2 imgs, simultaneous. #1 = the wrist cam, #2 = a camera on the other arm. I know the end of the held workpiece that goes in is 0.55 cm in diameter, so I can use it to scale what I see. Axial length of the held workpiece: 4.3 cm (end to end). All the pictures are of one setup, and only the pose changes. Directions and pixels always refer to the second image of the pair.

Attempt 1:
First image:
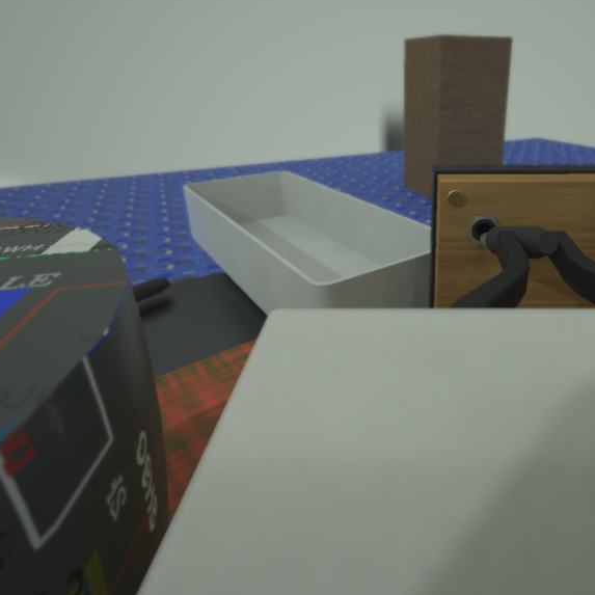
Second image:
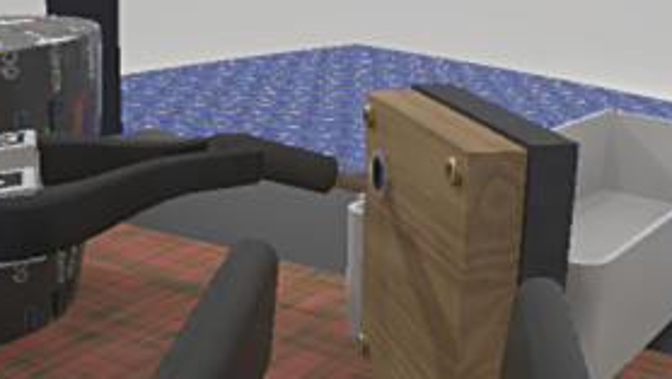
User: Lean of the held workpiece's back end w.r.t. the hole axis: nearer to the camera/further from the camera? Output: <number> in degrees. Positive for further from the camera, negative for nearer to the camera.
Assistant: -17.8
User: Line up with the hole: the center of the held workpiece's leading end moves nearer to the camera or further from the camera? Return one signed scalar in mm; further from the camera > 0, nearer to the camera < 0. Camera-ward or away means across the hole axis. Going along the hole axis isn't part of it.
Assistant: 0

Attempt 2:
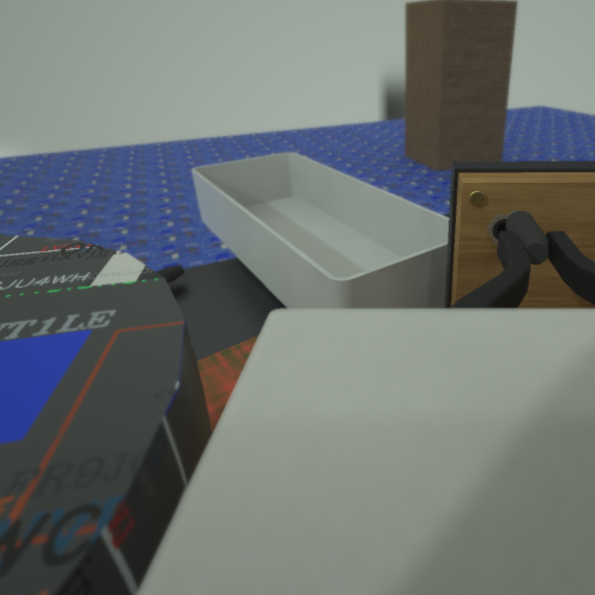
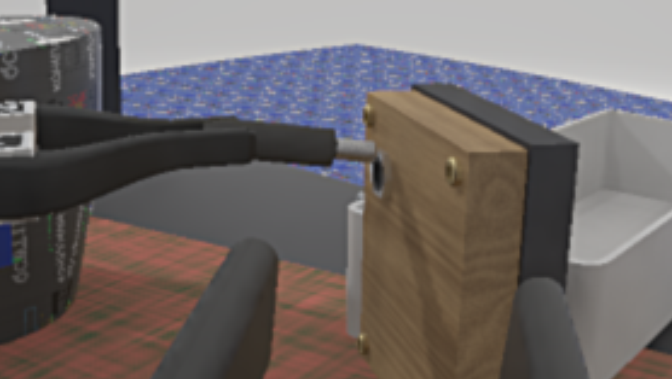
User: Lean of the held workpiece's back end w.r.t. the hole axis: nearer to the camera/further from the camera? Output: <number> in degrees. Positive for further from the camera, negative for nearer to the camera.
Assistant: 4.3
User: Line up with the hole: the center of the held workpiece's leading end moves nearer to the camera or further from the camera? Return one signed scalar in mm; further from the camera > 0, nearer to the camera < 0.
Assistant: 5

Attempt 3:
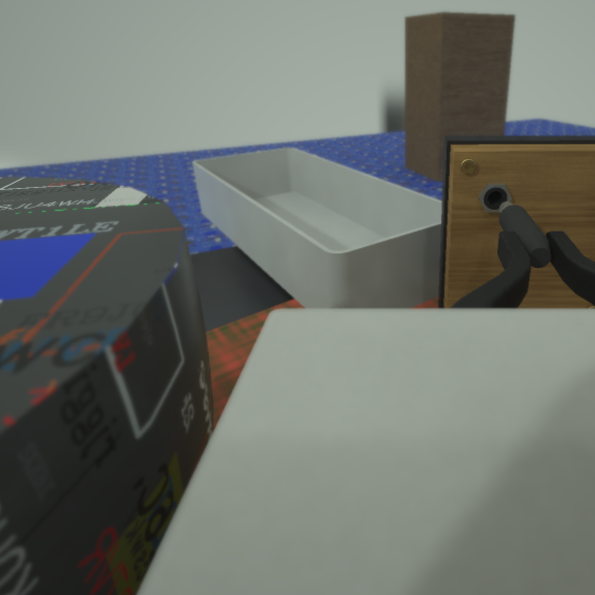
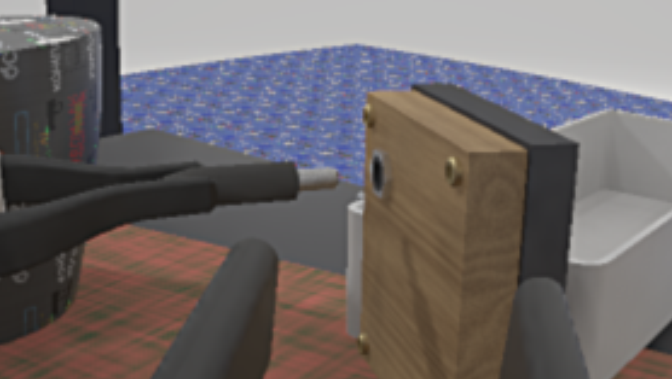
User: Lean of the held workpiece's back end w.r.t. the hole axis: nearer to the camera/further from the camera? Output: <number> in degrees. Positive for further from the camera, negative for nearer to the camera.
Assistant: 0.0
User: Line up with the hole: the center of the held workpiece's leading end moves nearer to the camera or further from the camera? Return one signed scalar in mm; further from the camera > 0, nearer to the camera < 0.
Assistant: 2

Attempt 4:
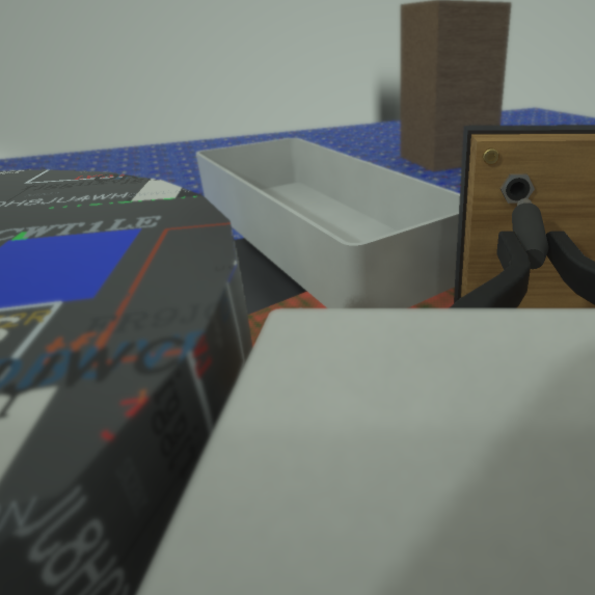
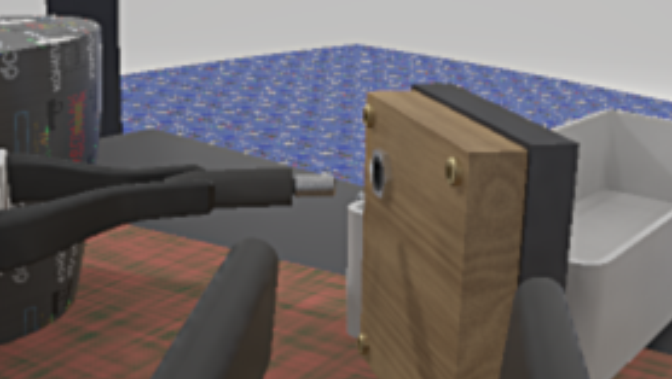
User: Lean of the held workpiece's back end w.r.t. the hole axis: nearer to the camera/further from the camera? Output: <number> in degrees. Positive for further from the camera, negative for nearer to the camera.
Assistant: 11.7
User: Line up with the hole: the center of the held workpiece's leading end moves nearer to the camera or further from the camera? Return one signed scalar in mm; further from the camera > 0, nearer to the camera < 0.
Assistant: -1

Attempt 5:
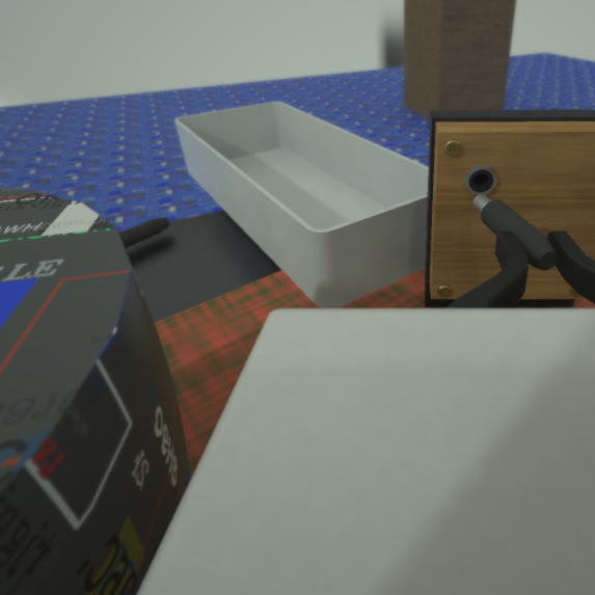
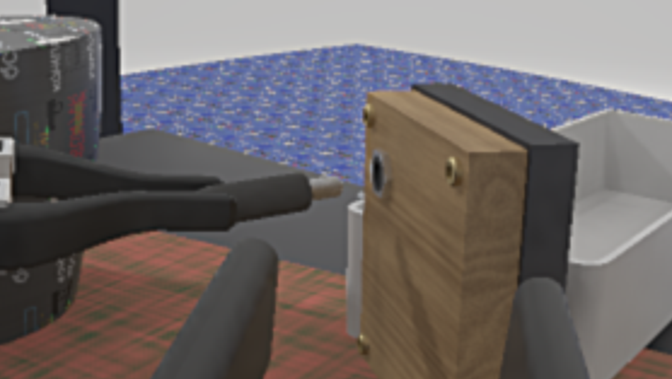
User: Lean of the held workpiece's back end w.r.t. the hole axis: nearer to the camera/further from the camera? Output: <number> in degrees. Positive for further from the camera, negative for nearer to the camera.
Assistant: -17.5
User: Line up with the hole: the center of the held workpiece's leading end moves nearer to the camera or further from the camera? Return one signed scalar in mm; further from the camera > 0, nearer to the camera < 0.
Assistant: -3
